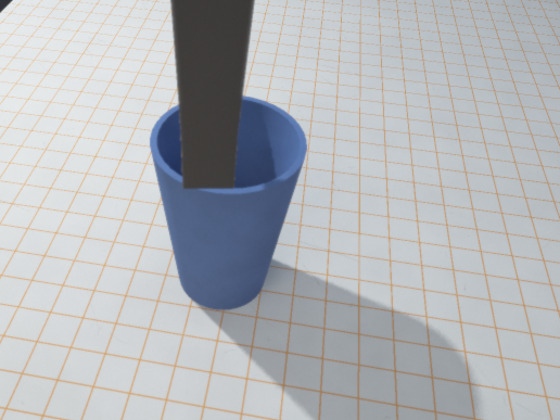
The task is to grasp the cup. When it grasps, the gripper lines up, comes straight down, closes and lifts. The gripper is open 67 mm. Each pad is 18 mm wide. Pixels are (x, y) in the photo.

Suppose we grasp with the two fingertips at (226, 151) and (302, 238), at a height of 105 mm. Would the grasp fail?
No.
